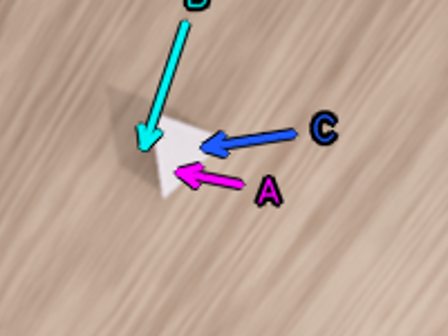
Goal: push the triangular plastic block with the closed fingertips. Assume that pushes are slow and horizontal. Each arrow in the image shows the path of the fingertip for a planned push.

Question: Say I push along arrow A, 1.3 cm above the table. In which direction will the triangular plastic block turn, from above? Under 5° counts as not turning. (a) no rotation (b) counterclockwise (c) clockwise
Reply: c
